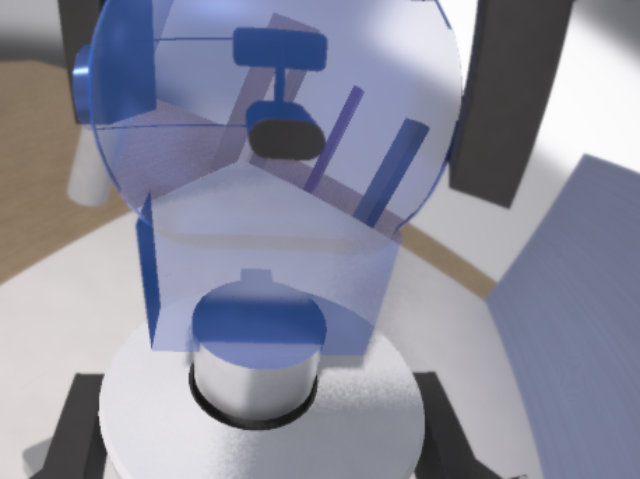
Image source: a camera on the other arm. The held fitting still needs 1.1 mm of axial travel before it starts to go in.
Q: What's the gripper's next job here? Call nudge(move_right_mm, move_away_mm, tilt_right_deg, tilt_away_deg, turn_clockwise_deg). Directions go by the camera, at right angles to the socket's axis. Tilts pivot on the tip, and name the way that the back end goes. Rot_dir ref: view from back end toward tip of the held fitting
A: nudge(0.0, 0.1, 0, 0, 0)
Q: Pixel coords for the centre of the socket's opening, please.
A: [253, 376]
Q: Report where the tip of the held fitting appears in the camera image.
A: [254, 374]
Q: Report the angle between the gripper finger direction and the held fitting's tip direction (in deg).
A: 1 degree
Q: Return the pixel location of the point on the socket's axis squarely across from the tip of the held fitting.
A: [254, 373]
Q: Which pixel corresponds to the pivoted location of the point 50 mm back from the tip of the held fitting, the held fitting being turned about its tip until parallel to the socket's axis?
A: [272, 175]
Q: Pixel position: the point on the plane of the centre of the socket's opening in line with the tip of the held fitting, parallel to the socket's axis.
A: [253, 377]
